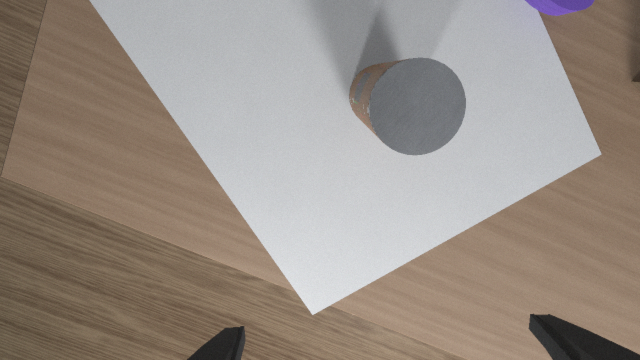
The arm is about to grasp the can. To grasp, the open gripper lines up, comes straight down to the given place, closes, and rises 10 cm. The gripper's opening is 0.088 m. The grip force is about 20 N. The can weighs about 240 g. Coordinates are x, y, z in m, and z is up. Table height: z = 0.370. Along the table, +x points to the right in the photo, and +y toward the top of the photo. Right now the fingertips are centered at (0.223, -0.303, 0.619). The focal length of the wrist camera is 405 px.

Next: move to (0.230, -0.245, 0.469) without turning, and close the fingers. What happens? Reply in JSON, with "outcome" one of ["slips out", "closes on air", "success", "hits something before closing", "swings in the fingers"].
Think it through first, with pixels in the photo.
Open fingertips: (290, 105) and (429, 99)
Their height above the table: 0.099 m
Way in: a finger hits the can at (448, 108).
Answer: {"outcome": "hits something before closing"}

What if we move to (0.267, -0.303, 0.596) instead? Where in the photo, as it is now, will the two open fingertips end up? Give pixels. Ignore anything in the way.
(374, 293) and (614, 283)

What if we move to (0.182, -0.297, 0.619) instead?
(109, 316) and (398, 304)
